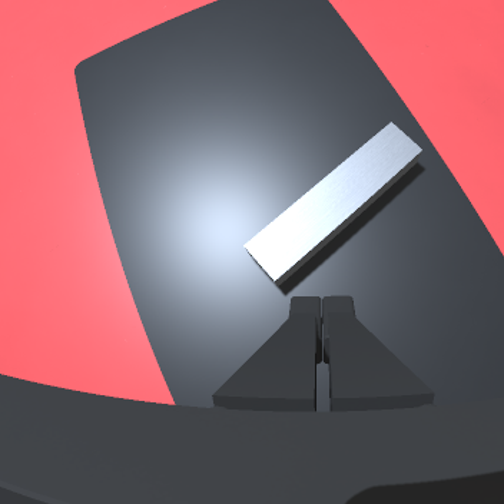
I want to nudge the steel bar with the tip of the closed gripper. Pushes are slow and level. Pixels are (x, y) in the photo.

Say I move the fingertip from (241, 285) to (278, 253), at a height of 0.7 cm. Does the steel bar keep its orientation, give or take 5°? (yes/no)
yes
